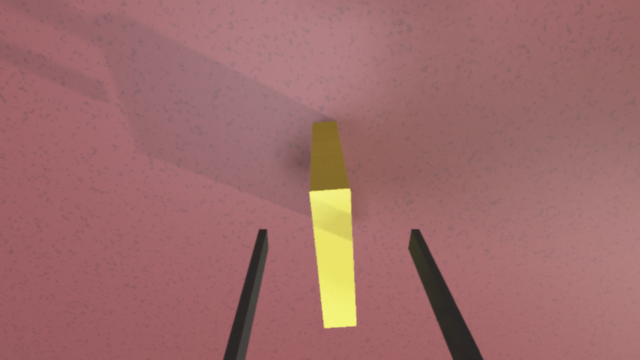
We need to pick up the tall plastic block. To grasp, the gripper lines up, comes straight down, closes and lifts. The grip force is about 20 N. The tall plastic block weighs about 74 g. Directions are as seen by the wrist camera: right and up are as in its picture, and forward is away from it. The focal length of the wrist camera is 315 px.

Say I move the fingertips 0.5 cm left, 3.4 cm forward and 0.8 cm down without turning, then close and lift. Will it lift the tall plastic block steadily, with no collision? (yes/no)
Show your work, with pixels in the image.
Open fingertips: (268, 241) and (381, 241)
Their height above the table: 4.5 cm
Way in: clear.
The fingers overlap it by 3.9 cm from their tips.
Width at the pads: 1.5 cm
Once gripped, the pads press on it head-on.
Weight: about 74 g
Center of mass: (331, 210), 1.7 cm horizontally from the middle of where it's gripped
The pads can hold that.
Answer: yes
